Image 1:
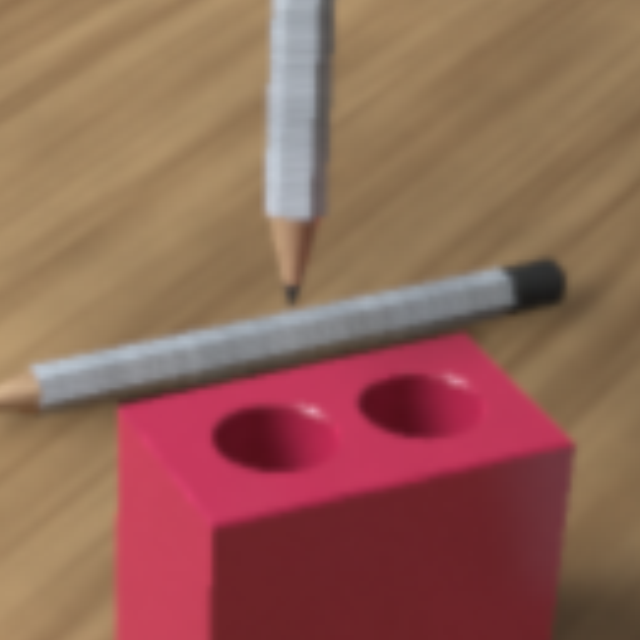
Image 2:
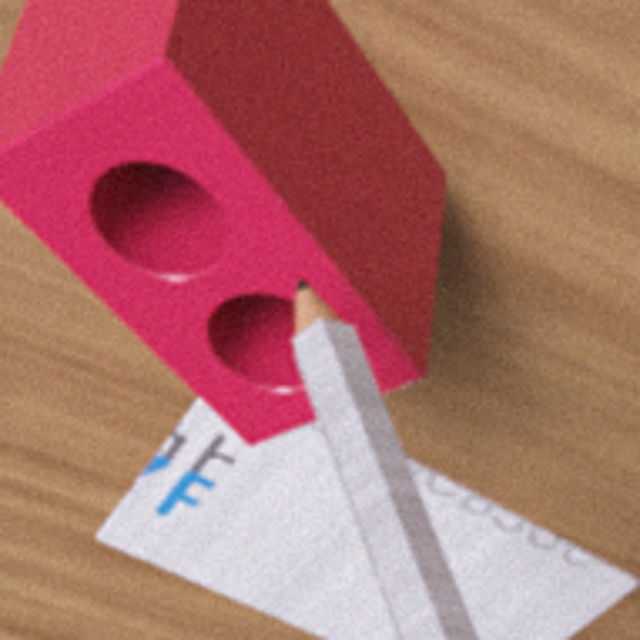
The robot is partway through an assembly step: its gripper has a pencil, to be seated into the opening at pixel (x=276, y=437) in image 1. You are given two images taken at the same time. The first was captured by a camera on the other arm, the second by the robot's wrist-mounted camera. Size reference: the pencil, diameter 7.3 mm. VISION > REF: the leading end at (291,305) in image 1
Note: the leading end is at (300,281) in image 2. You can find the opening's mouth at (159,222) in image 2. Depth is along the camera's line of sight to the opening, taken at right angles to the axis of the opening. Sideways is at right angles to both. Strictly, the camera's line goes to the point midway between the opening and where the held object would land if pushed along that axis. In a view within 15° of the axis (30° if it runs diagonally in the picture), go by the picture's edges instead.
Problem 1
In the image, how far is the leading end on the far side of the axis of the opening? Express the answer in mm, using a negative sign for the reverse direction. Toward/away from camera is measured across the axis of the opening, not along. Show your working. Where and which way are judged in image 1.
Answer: Image 1: leading end at (291,305), opening at (276,437)
Image 2: leading end at (300,281), opening at (159,222)
Let g be the gap along the axis, d the offset away from image 1's camera, and s the offset to the right in image 1
s ≈ 1.1 mm
In image 1 it looks 15.6 mm out along the axis: 0.85 g + 0.53 d = 15.6
In image 2 it looks 15.1 mm across the axis (right is positive): 0.89 d + 0.45 s = 15.1
Solving: g = 8.1 mm, d = 16.4 mm
Answer: 16.4

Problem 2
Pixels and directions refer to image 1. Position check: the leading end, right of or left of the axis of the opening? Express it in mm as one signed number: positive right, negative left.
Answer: 1.1

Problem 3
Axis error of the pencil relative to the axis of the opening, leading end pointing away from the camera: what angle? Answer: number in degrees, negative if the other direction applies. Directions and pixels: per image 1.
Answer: -21
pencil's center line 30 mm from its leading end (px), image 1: (302,44)
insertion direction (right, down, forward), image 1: [-0.01, 0.75, 0.66]
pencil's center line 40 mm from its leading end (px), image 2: (403,549)
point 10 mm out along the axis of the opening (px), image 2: (143,284)
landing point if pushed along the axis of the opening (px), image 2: (309,230)
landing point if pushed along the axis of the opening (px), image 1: (288,366)

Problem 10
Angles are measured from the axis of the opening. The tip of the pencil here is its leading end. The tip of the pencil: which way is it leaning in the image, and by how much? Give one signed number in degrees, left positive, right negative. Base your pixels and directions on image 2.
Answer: 19°

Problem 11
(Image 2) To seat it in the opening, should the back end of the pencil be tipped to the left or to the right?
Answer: left

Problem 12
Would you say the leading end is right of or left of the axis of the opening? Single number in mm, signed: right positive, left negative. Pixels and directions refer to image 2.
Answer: 15.5
